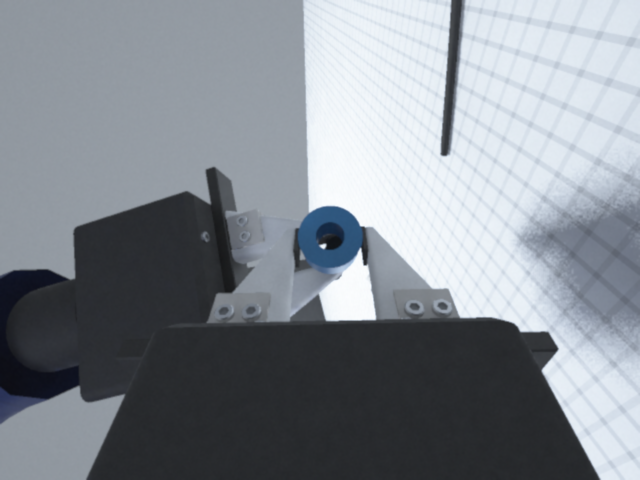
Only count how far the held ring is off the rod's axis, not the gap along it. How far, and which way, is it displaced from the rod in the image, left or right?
2.3 mm left

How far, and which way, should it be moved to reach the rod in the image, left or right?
2.3 mm right

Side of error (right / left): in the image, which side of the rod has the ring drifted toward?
Left

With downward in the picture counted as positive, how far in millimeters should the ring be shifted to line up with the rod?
-1.1 mm
